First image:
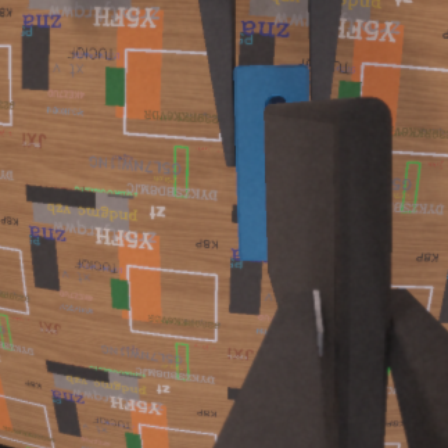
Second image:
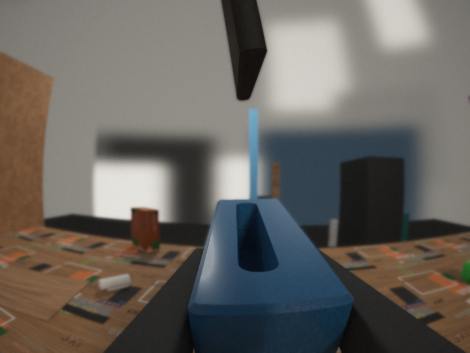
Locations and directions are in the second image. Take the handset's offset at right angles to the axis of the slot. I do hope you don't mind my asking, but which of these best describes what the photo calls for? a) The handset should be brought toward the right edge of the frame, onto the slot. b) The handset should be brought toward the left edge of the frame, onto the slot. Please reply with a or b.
a

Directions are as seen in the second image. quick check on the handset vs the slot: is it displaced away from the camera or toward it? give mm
away from the camera, 2.5 mm

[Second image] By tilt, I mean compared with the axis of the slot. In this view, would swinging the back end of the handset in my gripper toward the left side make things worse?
Yes

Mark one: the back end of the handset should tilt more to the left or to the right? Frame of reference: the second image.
right
